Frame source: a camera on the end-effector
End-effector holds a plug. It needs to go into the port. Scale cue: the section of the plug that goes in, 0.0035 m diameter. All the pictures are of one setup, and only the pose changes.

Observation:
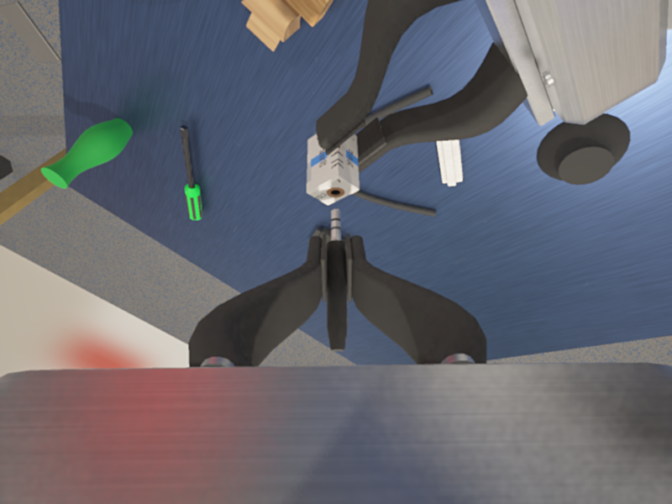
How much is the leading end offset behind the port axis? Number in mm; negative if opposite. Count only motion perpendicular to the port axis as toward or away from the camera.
0.0
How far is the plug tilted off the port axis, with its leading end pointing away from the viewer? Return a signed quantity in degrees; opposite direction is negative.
0
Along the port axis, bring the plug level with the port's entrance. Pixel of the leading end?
[335, 192]
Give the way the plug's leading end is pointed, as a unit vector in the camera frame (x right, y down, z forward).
[-0.01, -0.92, 0.40]

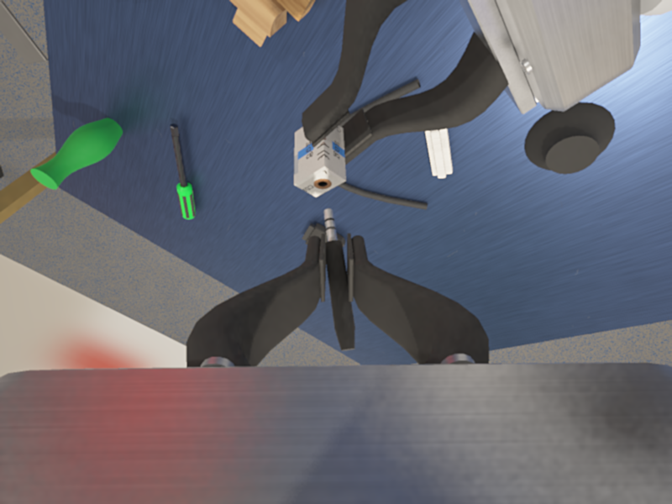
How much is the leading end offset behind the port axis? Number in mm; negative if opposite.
-0.4
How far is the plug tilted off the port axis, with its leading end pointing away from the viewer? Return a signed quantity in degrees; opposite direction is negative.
-1
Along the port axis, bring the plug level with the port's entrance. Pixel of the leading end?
[327, 183]
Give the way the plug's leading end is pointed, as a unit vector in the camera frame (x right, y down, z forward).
[-0.13, -0.92, 0.37]

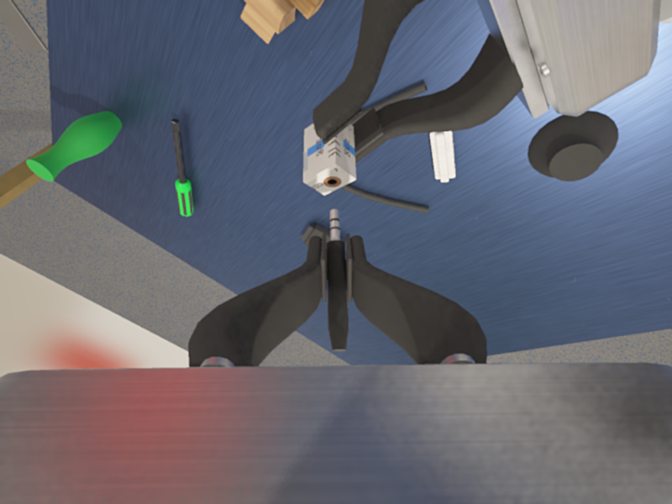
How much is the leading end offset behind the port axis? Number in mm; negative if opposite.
2.1
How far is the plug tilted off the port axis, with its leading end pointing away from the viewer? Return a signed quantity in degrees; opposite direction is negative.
0
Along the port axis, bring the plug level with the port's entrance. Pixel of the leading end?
[334, 185]
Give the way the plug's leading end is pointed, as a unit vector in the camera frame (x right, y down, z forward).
[-0.03, -0.92, 0.40]

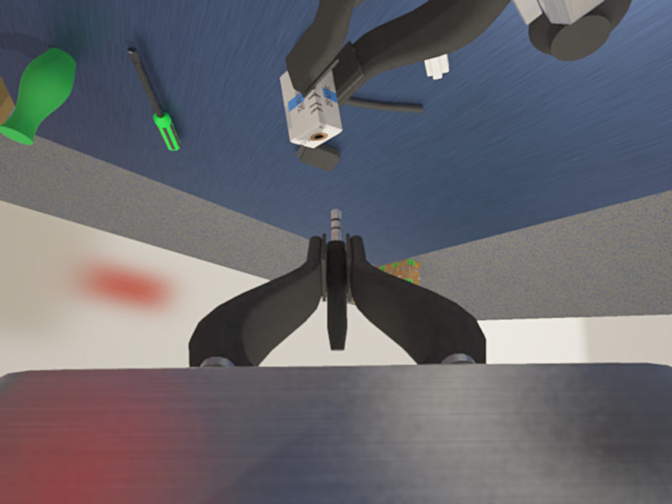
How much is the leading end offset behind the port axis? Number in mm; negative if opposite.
0.2
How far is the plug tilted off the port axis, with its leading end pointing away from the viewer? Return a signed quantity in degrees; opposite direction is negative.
19
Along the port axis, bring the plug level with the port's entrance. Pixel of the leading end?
[323, 136]
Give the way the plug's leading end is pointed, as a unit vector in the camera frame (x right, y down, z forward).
[-0.01, -0.92, 0.40]

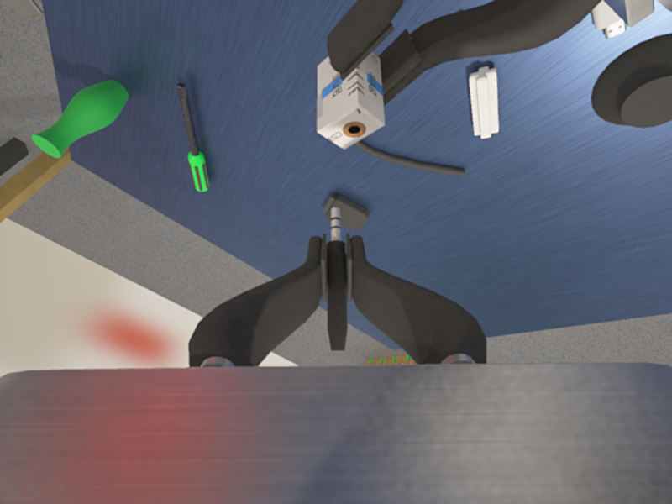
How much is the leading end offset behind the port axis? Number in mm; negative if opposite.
29.1
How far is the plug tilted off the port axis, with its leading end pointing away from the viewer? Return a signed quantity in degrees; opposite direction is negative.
0
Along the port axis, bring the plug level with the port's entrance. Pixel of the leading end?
[335, 181]
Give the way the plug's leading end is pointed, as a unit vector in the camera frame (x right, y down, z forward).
[-0.02, -0.94, 0.33]
